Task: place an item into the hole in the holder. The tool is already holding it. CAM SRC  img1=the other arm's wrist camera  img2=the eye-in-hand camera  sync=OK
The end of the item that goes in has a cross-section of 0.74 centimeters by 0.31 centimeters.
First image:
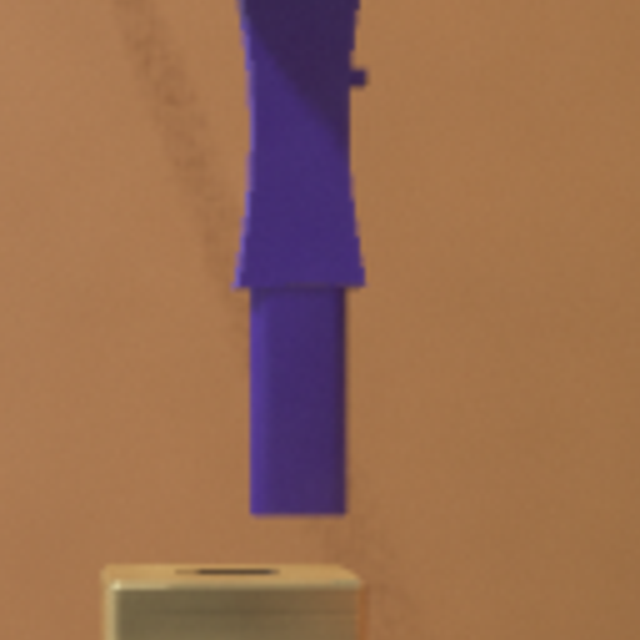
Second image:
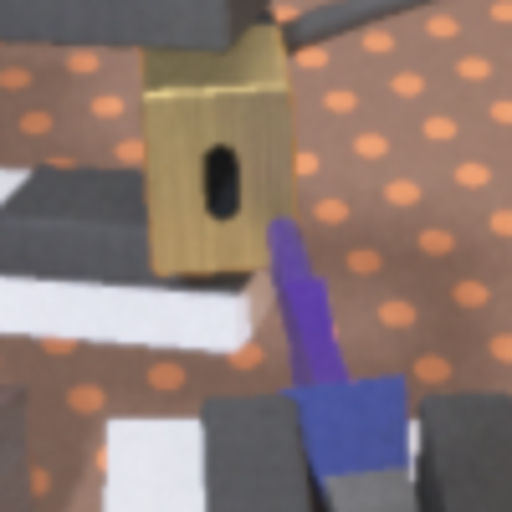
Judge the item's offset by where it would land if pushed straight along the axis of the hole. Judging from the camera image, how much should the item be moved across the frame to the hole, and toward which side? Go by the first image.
5.1 mm toward the left
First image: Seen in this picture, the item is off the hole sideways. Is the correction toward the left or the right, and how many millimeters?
Toward the left, 5.1 mm
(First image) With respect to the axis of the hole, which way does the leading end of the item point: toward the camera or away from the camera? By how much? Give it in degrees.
toward, 3 degrees
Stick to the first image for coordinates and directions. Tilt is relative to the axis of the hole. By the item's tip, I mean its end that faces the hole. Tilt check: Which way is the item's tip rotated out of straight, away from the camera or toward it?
The tip is rotated 3° toward the camera.
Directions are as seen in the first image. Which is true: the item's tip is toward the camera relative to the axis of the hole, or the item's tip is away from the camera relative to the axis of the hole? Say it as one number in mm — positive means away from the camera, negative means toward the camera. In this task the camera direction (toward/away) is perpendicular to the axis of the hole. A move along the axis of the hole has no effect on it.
6.0
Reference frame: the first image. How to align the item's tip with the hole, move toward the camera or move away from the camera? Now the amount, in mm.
toward, 6.0 mm
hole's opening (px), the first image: (228, 572)
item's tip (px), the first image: (299, 516)
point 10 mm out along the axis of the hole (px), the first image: (229, 433)
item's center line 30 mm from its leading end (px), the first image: (298, 107)
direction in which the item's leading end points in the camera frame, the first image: [0.01, 1.00, 0.07]
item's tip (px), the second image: (284, 252)
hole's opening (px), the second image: (221, 183)
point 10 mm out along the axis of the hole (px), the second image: (226, 225)
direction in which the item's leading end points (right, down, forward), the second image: [-0.08, -0.44, 0.90]
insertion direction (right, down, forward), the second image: [-0.04, -0.44, 0.90]
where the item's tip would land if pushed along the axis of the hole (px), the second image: (281, 236)
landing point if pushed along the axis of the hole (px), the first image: (298, 565)
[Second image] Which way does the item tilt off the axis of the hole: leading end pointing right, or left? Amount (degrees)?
left, 3 degrees
